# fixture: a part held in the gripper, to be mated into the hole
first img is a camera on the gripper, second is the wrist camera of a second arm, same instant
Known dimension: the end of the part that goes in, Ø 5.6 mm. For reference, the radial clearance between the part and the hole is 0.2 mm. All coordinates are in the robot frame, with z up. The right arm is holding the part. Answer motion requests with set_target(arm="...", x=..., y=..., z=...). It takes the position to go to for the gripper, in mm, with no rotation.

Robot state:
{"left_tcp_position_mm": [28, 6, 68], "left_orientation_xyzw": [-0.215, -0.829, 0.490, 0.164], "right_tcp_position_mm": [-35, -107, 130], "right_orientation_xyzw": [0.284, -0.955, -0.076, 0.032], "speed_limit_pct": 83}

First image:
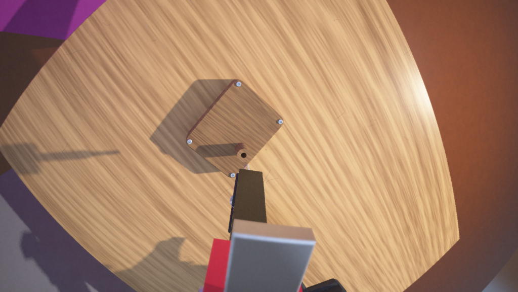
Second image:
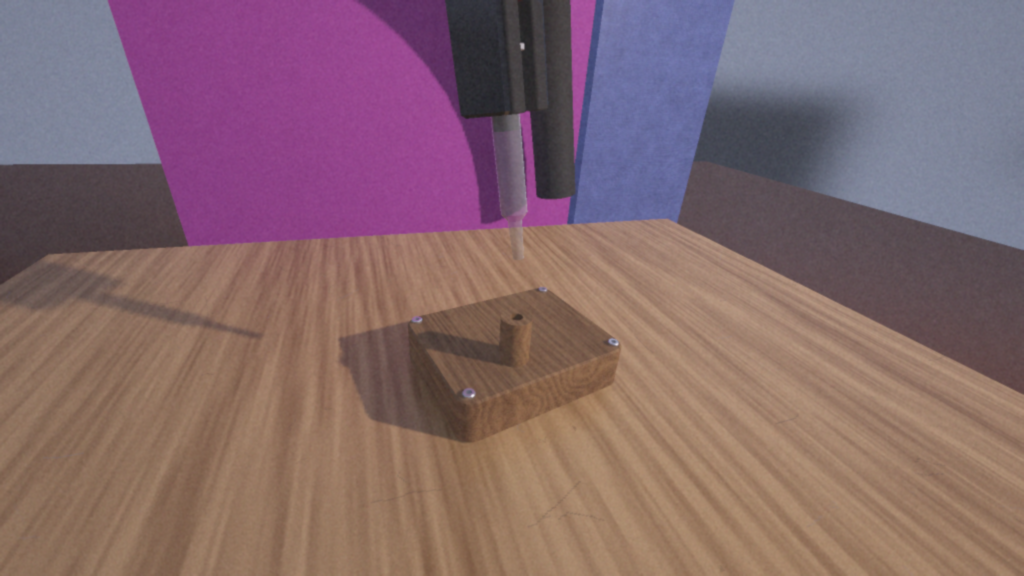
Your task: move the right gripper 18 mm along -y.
set_target(arm="right", x=-35, y=-125, z=130)
